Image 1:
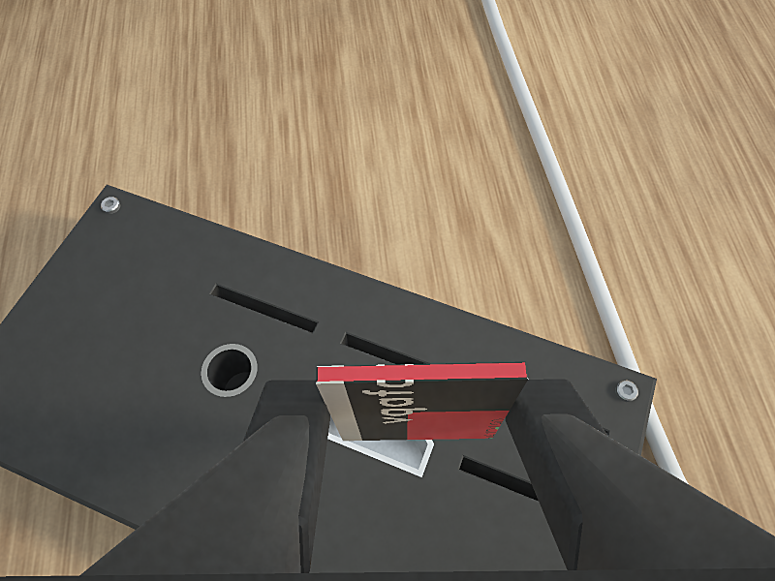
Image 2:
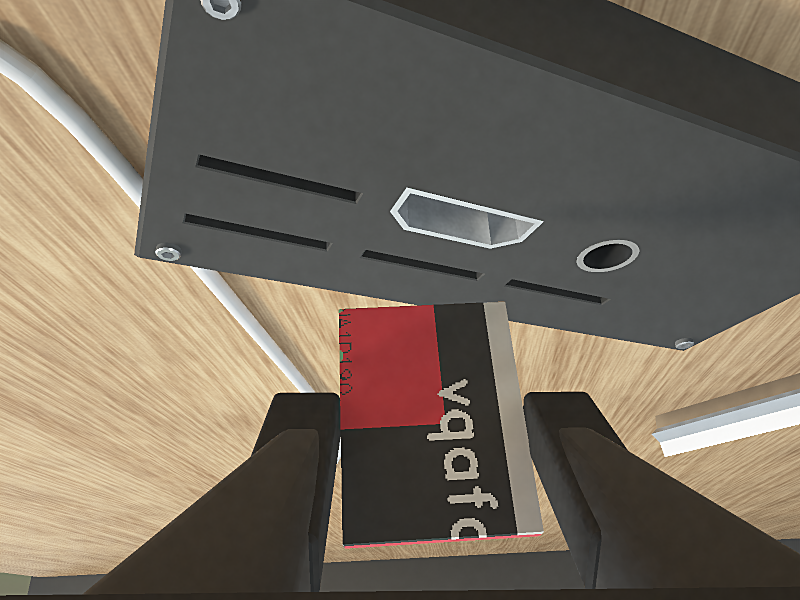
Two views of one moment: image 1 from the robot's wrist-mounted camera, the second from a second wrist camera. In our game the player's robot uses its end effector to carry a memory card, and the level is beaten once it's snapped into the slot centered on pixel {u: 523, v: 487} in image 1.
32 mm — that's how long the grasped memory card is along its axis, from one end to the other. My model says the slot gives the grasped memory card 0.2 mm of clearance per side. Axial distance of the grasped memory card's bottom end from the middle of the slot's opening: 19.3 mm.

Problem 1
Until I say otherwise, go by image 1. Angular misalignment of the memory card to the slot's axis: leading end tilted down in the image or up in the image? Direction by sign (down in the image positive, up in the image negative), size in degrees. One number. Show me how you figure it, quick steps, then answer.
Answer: Leading end at [417, 433]
30 mm back along its center line: [421, 377]
If it were straight, that would be at [426, 369]
The difference has a component of 7.6 px down in the image
At about 8.15 px/mm, that's 7.6 / 8.15 = 0.9 mm
Its rear end leans asin(0.9 / 30) = 2° that way, so its leading end points up in the image
So: -2
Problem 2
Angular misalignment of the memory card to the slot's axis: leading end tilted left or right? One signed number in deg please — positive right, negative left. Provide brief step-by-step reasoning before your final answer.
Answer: Leading end at [417, 433]
30 mm back along its center line: [421, 377]
If it were straight, that would be at [426, 369]
The difference has a component of 5.9 px left
At about 8.56 px/mm, that's 5.9 / 8.56 = 0.7 mm
Its rear end leans asin(0.7 / 30) = 1° that way, so its leading end points right
So: +1
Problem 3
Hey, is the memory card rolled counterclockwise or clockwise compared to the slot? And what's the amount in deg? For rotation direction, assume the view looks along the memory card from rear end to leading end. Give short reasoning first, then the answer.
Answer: Across its leading end, its midline runs from [343, 434] to [491, 431]
Matched to the slot, that would run from [349, 406] to [488, 461]
So it's rolled about 23° counterclockwise
So: counterclockwise, 23 degrees
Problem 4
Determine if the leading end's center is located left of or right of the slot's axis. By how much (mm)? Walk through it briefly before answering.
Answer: Leading end at [417, 433], slot at [523, 487]
Gap along the axis ≈ 19.3 mm
Pushed straight in, it lands at [413, 458]
Its miss has a component of 108.7 px left
Scale that way ≈ 5.34 px/mm
Offset = 108.7 / 5.34 = 20.4 mm
So: left, 20.4 mm
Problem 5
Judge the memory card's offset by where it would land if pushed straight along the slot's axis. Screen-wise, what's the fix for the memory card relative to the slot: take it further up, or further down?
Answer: Take it further down on the screen.
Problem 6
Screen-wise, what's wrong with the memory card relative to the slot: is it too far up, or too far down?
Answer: It's too far up on the screen.
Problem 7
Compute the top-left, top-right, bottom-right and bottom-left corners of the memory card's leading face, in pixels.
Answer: [343, 428], [491, 425], [492, 438], [342, 441]
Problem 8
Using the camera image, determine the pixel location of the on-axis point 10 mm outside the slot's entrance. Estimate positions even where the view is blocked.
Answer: [535, 477]
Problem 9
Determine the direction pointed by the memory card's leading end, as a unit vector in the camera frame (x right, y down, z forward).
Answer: [0.03, 0.43, 0.90]
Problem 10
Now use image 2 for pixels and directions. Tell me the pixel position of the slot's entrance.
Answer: [282, 180]
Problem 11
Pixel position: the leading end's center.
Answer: [421, 308]
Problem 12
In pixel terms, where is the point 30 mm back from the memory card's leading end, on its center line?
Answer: [441, 523]
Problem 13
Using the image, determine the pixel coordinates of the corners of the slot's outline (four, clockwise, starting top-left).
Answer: [199, 155], [361, 193], [355, 202], [197, 166]
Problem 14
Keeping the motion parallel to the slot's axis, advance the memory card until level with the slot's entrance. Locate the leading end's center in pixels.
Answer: [415, 200]
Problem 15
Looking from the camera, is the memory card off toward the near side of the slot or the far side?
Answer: Far side
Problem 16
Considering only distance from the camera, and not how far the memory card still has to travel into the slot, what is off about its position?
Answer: It is too far from the camera
